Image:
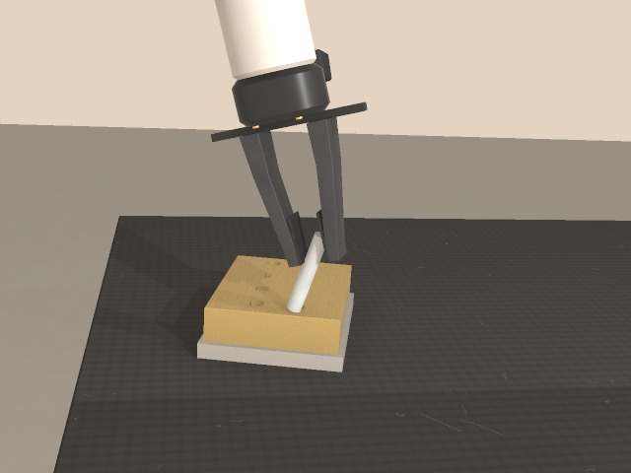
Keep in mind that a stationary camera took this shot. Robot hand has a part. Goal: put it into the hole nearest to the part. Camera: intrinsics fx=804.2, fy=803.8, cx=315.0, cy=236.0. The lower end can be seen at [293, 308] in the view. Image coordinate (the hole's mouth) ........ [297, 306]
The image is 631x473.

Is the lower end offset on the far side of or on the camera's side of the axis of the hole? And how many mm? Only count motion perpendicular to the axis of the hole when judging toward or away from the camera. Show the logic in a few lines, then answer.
Lower end at [293, 308], hole at [297, 306]
Gap along the axis ≈ 1.9 mm
Pushed straight in, it lands at [293, 310]
Its miss has a component of 4.1 px towards the camera
Scale that way ≈ 0.48 px/mm
Offset = 4.1 / 0.48 = 8.5 mm
Answer: Camera's side, 8.5 mm
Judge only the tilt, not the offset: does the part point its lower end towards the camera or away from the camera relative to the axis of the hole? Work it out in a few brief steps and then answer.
If it were straight, the part would be seen about 68° from end-on
It's seen about 62° from end-on
Its back end leans 68 - 62 = 6° towards the camera, so its lower end points away from the camera
Answer: Away
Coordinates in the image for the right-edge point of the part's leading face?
[300, 310]
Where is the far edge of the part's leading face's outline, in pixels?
[294, 305]
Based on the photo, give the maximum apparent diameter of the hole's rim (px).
16 px
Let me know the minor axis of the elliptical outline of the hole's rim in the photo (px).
6 px
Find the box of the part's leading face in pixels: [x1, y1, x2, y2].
[286, 304, 300, 312]
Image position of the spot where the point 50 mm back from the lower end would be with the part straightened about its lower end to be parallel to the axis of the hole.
[296, 248]
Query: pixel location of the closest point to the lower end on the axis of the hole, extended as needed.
[297, 304]
